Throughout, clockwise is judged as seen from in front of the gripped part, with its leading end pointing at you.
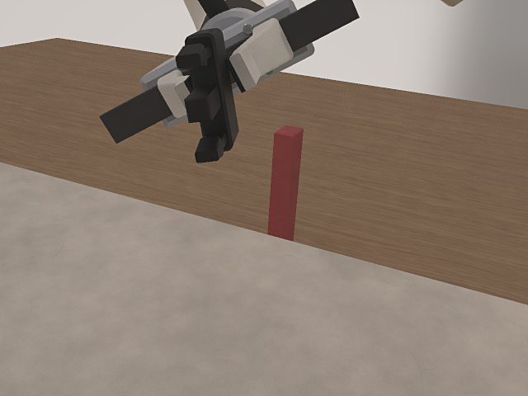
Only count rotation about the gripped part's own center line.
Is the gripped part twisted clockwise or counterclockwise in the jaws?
clockwise

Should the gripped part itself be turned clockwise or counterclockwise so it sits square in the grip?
counterclockwise
